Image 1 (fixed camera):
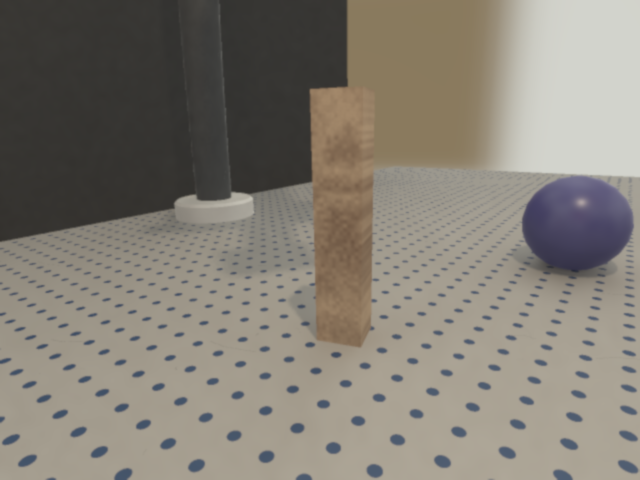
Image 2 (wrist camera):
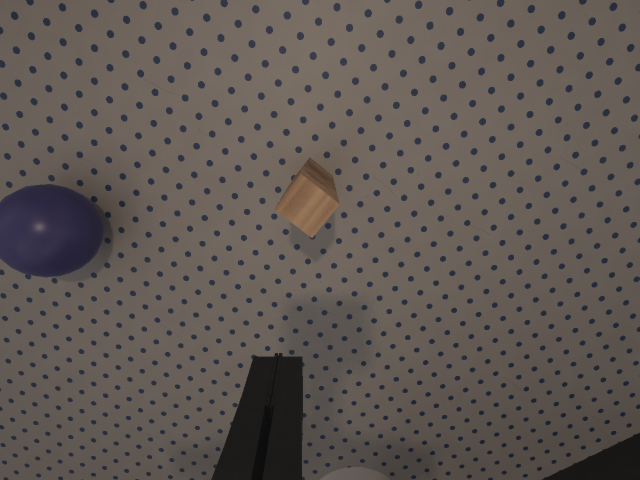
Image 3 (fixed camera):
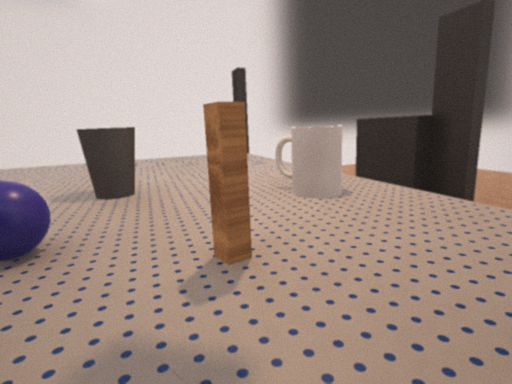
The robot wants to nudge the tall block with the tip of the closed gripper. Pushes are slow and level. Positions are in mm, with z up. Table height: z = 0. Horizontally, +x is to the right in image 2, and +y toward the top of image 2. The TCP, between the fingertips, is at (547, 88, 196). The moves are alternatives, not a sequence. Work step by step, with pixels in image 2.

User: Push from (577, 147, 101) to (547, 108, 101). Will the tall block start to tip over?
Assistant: Center of mass: (310, 188)
Path: (364, 131) to (299, 214)
The push is 101 mm up, and the edge of the base is 10 mm past the center of mass.
Tipping takes table friction over about 0.1, and most tables have more.
Answer: Yes.

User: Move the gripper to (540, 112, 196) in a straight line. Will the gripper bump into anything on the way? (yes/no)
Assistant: Path of the gripper's tip: (279, 376) to (245, 287)
Height above the table: 196 mm to 196 mm
Nothing is in the way.
Answer: no
